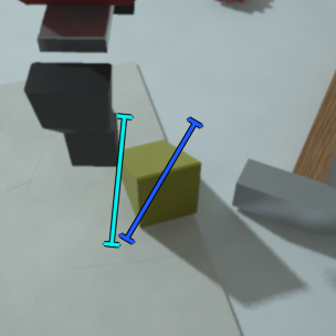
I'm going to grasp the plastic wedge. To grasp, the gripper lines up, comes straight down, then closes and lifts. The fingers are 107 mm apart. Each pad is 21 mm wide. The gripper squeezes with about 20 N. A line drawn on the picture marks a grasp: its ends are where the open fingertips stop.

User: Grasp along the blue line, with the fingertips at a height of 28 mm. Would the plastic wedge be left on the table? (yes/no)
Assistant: yes
